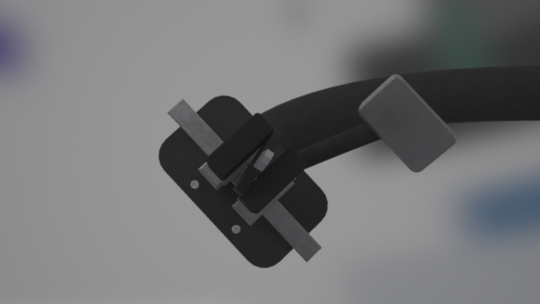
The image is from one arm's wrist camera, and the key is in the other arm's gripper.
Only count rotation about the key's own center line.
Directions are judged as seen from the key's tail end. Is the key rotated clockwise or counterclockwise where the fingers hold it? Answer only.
Clockwise
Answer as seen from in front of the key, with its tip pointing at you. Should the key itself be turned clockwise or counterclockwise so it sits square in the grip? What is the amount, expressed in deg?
Clockwise, 13 deg
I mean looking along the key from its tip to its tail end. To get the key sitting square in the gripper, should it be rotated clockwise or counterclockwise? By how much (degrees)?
Clockwise, 13 deg
